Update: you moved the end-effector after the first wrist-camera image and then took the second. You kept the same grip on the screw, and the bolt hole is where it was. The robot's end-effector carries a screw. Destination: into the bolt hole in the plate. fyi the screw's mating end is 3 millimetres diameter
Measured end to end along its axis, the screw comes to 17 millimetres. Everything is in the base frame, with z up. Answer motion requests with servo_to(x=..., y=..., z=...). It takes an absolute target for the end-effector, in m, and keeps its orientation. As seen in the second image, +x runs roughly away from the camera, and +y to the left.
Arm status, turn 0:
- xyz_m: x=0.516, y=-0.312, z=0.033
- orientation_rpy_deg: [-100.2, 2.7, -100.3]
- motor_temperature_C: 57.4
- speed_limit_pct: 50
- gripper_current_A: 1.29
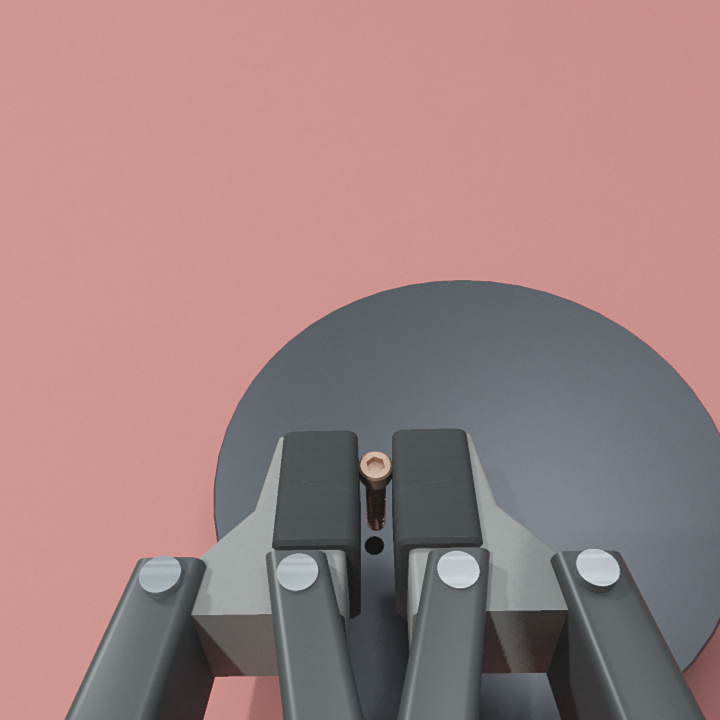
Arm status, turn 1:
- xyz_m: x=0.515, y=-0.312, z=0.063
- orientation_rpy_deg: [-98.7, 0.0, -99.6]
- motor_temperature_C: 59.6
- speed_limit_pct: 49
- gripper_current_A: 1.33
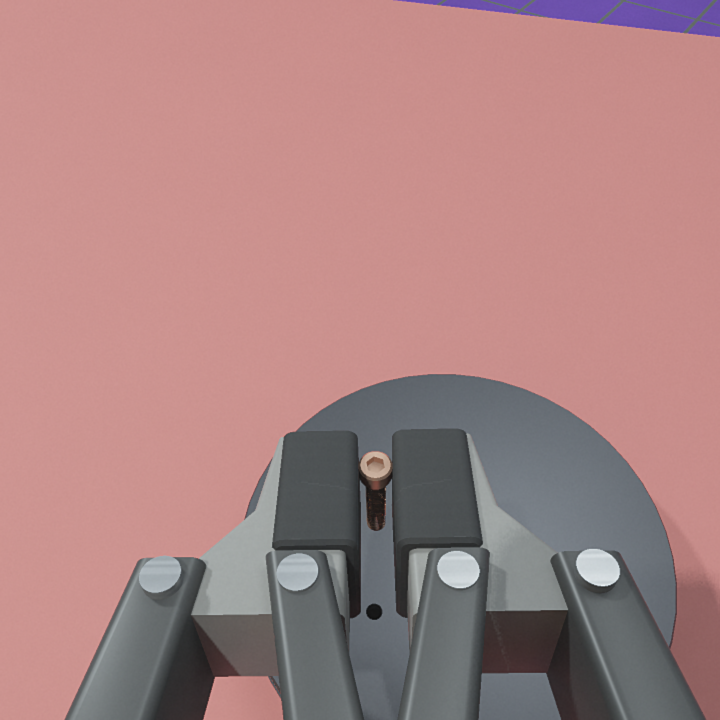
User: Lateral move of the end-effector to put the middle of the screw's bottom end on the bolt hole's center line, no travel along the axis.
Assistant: servo_to(x=0.515, y=-0.311, z=0.063)
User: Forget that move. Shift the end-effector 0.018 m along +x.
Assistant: servo_to(x=0.533, y=-0.312, z=0.063)
